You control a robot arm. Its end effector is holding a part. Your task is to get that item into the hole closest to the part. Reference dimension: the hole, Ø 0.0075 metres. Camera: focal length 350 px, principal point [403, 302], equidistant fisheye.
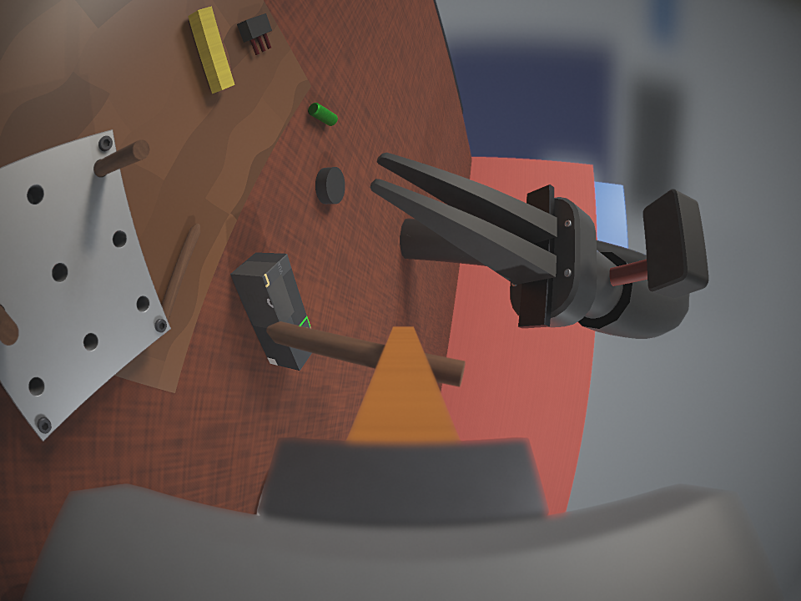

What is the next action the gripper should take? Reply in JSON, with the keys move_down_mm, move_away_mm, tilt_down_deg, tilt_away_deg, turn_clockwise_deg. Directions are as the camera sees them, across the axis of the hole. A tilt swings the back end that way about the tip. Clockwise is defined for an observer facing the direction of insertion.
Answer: {"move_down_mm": 0.3, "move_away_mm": -1.2, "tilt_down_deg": -3, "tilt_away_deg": -3, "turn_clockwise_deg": 0}

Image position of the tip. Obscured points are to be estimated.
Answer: [268, 329]

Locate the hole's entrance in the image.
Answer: [143, 303]

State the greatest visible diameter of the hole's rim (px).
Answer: 16 px

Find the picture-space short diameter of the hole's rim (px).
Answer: 13 px

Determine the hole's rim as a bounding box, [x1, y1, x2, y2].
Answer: [136, 295, 149, 311]

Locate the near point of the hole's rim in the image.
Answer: [136, 302]

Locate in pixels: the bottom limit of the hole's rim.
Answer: [141, 311]

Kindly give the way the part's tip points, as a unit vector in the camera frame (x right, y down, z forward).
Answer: [-0.95, -0.16, 0.27]

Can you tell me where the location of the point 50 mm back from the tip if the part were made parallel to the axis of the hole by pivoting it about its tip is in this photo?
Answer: [416, 354]

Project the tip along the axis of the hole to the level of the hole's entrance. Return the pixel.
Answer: [145, 303]
